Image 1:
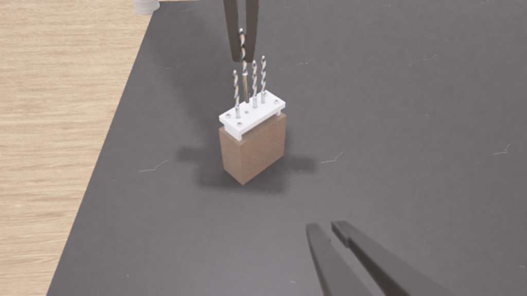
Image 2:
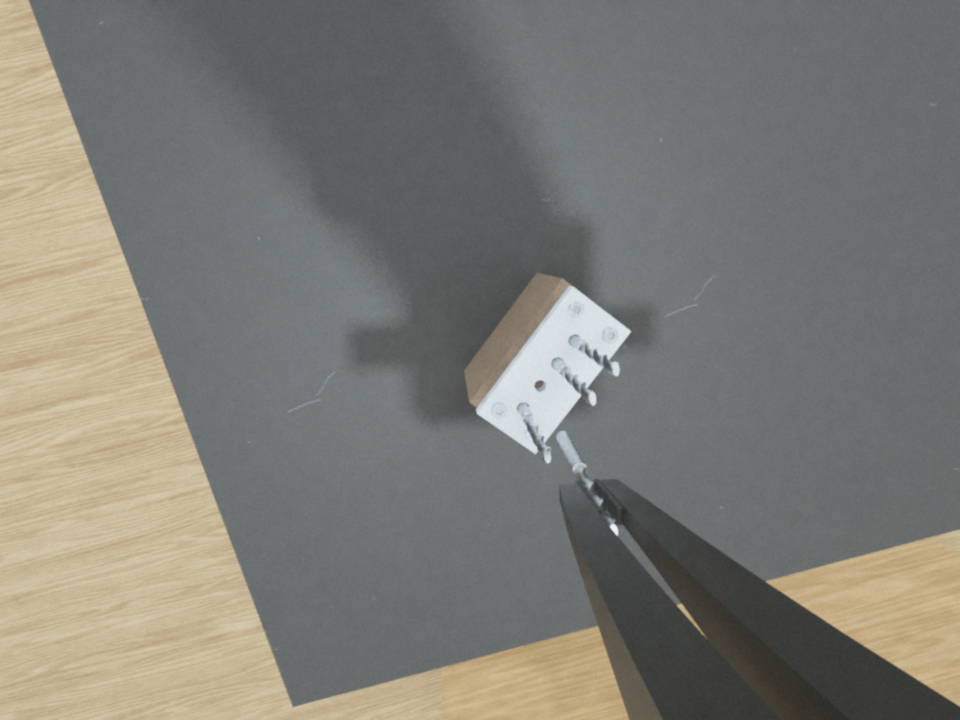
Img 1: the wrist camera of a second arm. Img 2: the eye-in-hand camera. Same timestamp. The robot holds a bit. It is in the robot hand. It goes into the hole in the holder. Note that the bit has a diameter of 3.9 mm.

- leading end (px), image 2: [562, 436]
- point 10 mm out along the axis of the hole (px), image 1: [246, 103]
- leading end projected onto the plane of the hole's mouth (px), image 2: [550, 417]
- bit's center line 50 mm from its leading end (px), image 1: [242, 45]
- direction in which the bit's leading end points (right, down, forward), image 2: [-0.03, -0.19, 0.98]
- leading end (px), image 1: [247, 102]
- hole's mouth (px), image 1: [246, 112]

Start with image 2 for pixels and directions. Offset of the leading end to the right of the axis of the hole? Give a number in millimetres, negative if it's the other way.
3.8

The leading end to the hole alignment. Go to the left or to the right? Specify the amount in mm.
left, 3.8 mm
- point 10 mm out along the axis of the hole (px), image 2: [545, 393]
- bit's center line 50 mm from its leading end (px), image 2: [600, 508]

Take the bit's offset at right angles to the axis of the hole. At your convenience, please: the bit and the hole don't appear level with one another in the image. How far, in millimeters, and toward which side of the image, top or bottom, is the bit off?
Toward the bottom, 11.5 mm

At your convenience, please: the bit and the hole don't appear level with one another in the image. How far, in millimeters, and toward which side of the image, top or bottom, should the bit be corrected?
Toward the top, 11.5 mm
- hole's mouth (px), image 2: [540, 386]

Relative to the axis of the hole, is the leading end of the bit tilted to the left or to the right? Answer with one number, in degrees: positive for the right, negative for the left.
2.3

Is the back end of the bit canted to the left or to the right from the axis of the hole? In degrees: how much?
left, 2.3°
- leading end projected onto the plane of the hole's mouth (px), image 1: [248, 121]
